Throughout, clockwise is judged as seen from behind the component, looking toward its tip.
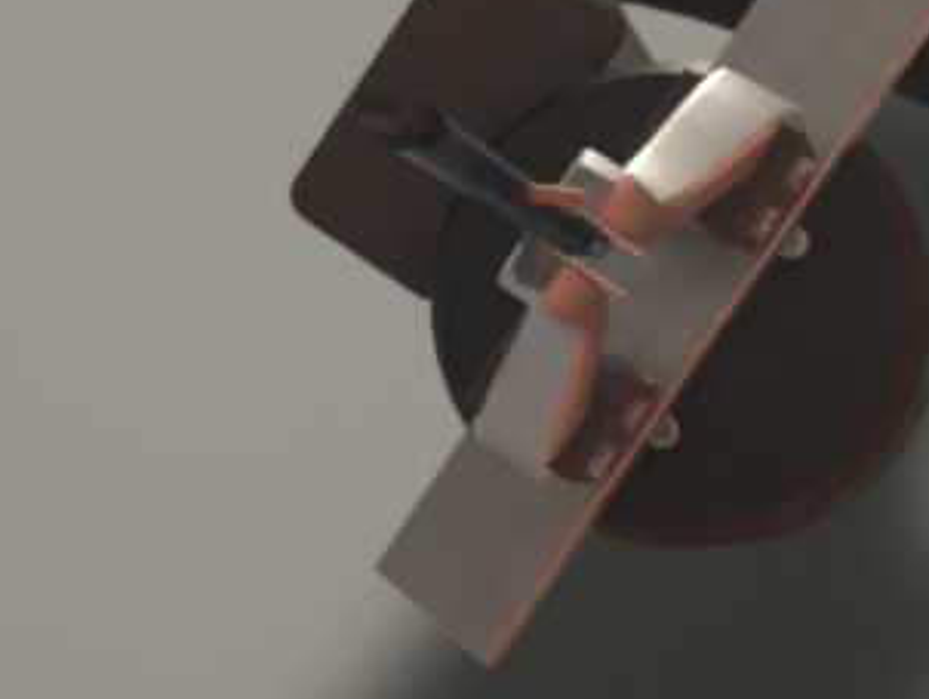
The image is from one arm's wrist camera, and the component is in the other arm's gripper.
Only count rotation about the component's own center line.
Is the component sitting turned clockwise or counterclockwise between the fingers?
clockwise
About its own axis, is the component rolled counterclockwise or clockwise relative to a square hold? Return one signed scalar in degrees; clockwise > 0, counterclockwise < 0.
24
